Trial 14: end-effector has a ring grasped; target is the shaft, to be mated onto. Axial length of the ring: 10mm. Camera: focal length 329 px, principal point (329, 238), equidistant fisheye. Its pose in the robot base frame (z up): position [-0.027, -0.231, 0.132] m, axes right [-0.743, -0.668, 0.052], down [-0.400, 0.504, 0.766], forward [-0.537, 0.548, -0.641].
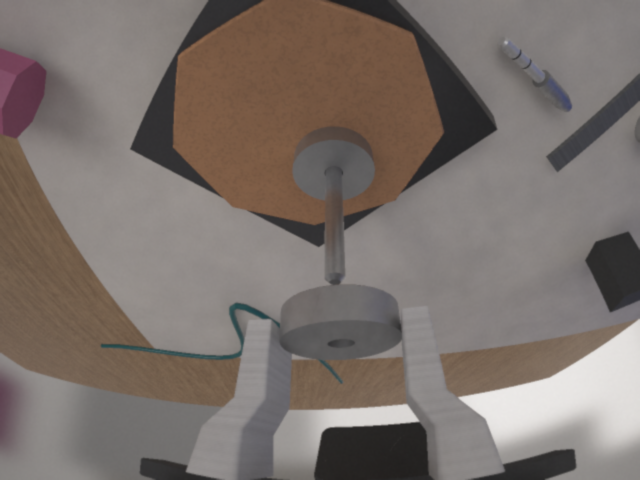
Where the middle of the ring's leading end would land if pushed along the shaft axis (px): (339, 277)
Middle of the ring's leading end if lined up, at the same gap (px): (335, 316)
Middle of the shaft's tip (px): (334, 282)

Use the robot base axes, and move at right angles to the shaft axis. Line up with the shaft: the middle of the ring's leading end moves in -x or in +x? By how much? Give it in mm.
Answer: 1 mm -x
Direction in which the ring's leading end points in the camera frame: [-0.03, -0.80, 0.60]

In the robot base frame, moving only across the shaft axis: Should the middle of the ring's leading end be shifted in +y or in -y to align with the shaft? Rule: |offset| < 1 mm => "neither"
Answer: +y
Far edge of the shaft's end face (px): (335, 285)

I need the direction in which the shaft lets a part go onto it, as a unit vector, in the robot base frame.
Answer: [0.00, -0.08, -1.00]

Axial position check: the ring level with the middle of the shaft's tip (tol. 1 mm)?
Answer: No

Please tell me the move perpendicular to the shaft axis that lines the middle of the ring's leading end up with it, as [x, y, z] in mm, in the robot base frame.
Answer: [-1.3, 3.4, -0.3]
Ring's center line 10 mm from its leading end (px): (341, 343)

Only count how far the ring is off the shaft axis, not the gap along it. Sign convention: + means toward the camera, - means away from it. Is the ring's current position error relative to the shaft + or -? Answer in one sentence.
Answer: The error is +.
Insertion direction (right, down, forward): [0.00, -0.80, 0.60]
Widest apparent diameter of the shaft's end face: 12 px
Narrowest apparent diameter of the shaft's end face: 6 px
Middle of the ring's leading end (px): (339, 312)
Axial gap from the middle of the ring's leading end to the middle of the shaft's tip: 12 mm
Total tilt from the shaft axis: 1.8 deg
